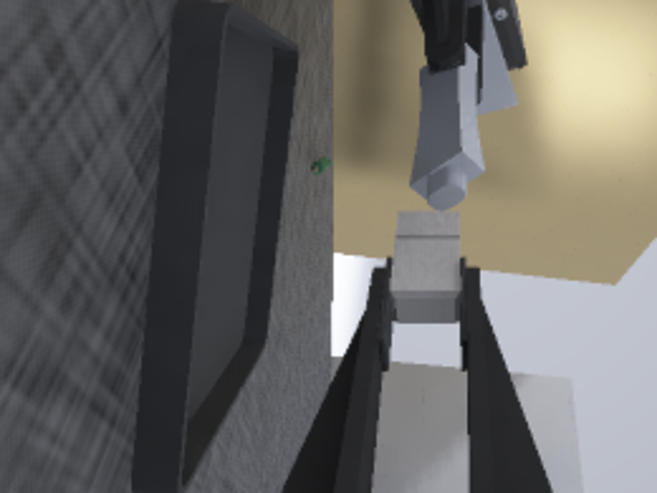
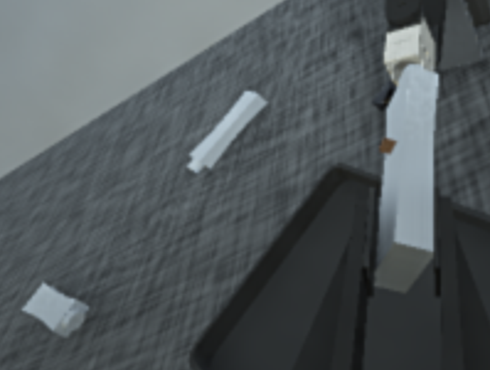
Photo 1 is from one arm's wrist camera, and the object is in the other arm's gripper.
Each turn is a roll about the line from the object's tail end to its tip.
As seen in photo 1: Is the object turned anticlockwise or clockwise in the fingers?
Anticlockwise

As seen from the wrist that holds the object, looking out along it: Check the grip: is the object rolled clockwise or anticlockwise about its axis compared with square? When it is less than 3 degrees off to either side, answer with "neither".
Clockwise

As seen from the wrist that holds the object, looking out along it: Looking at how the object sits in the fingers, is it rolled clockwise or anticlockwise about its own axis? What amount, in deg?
Clockwise, 22 degrees

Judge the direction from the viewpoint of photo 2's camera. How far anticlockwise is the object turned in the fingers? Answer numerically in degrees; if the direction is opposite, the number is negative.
-22
